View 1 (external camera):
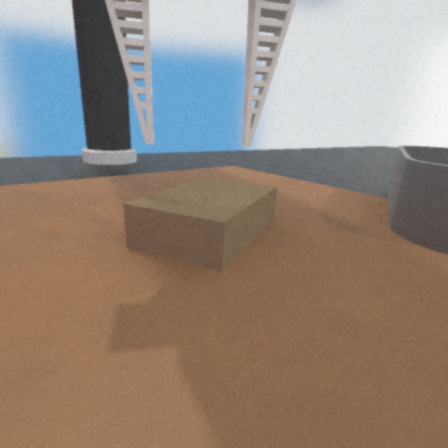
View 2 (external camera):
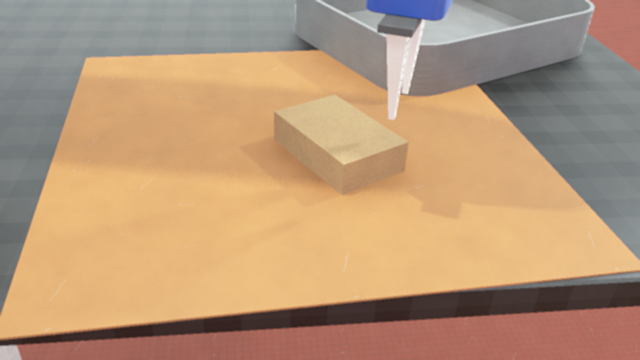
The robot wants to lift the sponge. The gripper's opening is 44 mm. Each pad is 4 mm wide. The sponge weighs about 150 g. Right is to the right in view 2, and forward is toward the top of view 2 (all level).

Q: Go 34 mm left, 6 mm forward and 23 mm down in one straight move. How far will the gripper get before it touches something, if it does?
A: All the way
